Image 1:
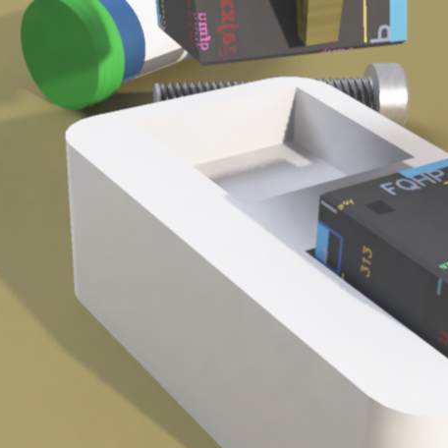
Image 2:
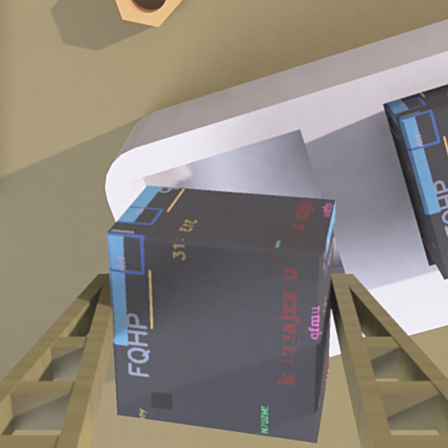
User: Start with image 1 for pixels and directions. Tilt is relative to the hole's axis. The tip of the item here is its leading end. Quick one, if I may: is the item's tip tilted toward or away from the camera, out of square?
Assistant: Toward
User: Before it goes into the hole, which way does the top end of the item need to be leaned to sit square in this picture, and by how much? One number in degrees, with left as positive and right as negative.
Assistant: -5.8°
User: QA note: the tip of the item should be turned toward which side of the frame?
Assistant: Left
